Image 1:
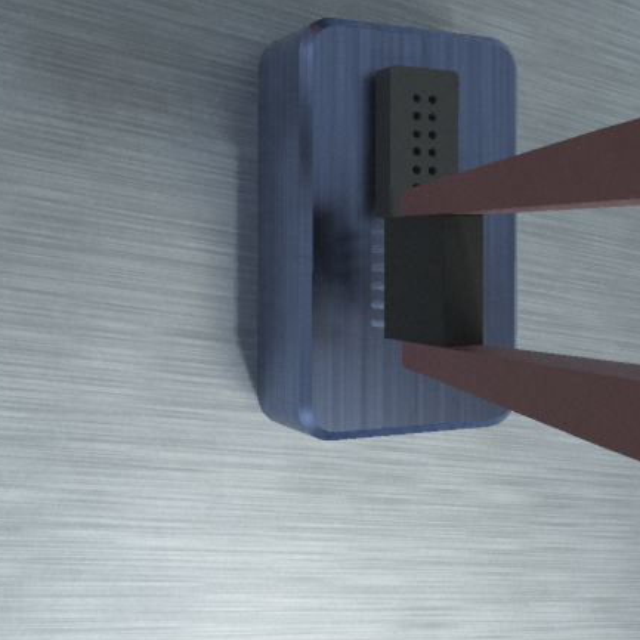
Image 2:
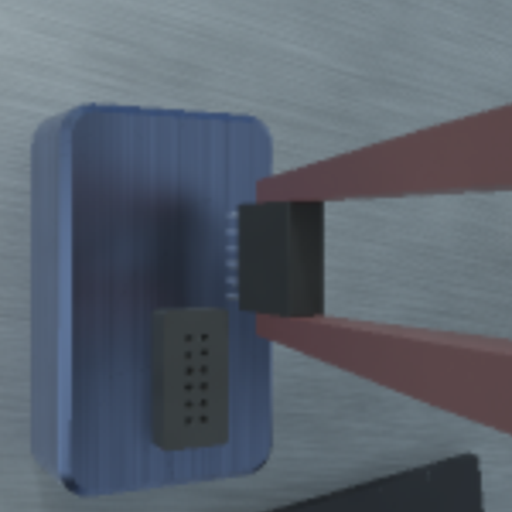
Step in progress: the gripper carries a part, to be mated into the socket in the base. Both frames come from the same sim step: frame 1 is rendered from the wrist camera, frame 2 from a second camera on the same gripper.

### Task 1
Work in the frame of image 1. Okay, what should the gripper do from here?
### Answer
Shift the part 0.0251 m up in the image and 0.0117 m away from the camera. Then push it straight in.
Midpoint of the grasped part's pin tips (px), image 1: [382, 276]
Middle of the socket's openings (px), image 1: [424, 143]
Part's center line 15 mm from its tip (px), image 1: [420, 278]
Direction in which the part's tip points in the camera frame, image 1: [-0.49, 0.00, 0.87]
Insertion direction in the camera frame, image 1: [-0.49, 0.00, 0.87]
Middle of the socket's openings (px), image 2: [196, 379]
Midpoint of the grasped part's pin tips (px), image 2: [236, 256]
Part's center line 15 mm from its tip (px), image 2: [269, 257]
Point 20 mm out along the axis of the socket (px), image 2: [239, 393]
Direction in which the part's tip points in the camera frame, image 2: [-0.49, 0.00, 0.87]
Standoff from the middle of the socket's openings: 0.0001 m
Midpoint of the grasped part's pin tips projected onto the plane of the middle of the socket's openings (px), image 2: [236, 256]
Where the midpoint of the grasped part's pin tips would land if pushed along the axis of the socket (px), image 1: [382, 276]
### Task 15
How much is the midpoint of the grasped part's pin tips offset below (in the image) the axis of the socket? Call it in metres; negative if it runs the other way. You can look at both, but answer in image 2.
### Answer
-0.0274
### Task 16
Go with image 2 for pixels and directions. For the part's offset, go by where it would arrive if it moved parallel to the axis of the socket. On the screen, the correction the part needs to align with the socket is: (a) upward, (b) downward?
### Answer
(b) downward
